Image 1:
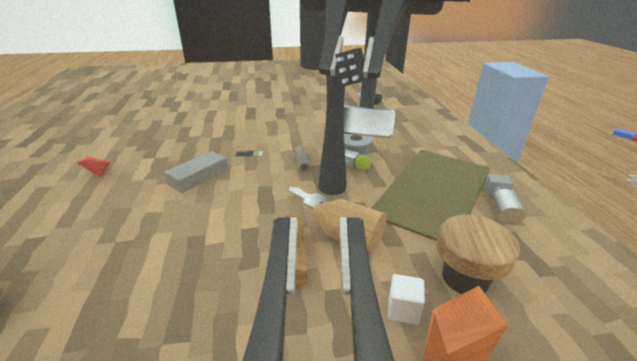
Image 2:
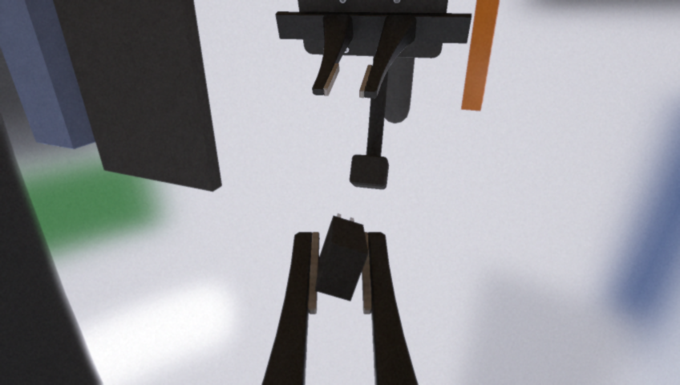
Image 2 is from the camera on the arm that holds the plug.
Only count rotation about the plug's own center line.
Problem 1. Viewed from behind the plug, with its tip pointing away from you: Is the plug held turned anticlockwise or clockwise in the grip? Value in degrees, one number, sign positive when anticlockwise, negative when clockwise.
-18

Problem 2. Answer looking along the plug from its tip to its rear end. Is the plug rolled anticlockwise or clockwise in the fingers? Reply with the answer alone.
anticlockwise
